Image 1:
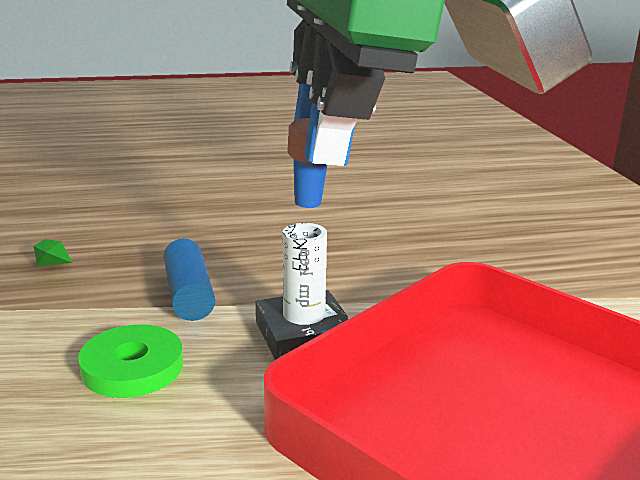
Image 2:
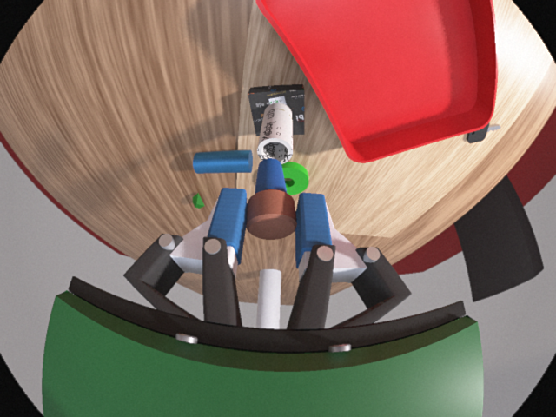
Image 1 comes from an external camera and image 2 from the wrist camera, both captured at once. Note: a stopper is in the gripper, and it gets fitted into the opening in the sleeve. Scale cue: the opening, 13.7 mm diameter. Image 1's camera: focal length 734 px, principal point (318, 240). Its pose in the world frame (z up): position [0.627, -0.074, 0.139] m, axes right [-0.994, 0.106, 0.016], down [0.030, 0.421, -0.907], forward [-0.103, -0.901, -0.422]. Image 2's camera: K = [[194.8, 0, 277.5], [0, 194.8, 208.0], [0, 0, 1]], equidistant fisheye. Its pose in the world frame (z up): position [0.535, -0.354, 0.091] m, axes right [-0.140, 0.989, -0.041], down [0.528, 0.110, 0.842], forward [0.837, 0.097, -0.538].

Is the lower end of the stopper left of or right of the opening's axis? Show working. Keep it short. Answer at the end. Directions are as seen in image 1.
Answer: Tip at (307, 201), opening at (304, 231)
Gap along the axis ≈ 12.5 mm
Pushed straight in, it lands at (307, 229)
Its miss has a component of 2.7 px right
Scale that way ≈ 2.41 px/mm
Offset = 2.7 / 2.41 = 1.1 mm
Final answer: Right
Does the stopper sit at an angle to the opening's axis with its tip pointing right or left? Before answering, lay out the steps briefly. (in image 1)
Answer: Tip at (307, 201)
10 mm back along its center line: (309, 179)
If it were straight, that would be at (308, 178)
The difference has a component of 1.3 px right
At about 2.48 px/mm, that's 1.3 / 2.48 = 0.5 mm
Its back end leans asin(0.5 / 10) = 3° that way, so its tip points left
Final answer: Left
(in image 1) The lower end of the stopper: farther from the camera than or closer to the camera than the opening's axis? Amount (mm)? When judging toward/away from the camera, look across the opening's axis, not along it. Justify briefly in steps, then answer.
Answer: Image 1: tip at (307, 201), opening at (304, 231)
Image 2: tip at (270, 167), opening at (274, 152)
Let g be the gap along the axis, d the offset away from image 1's camera, and s the offset to the right in image 1
s ≈ 1.1 mm
In image 1 it looks 12.2 mm out along the axis: 0.91 g + 0.41 d = 12.2
In image 2 it looks -1.7 mm across the axis (right is positive): -0.99 d + 0.16 s = -1.7
Solving: g = 12.6 mm, d = 1.9 mm
Final answer: 1.9 mm farther
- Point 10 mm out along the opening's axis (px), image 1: (305, 209)
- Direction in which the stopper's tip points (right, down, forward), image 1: [-0.07, 0.87, 0.49]
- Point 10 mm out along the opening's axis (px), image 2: (273, 165)
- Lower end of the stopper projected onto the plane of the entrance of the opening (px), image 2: (271, 149)
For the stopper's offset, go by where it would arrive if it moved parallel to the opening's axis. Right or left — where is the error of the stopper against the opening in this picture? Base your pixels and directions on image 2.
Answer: Left
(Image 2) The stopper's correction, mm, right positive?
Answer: 1.8 mm
